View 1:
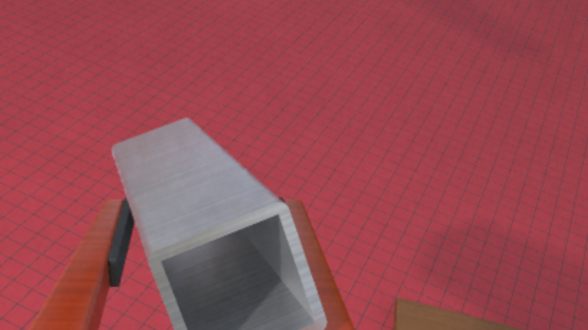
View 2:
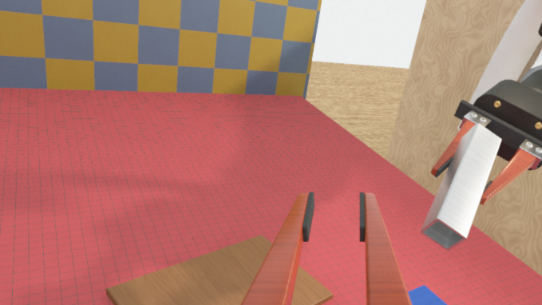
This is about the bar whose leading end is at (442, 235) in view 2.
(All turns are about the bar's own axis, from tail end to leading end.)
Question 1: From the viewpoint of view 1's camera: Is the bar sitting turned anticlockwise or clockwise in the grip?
anticlockwise
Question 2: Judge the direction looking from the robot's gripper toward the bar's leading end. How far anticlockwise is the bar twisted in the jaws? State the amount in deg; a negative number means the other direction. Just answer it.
19
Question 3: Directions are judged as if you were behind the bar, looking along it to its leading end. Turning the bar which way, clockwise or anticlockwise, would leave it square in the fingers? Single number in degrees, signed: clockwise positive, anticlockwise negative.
19
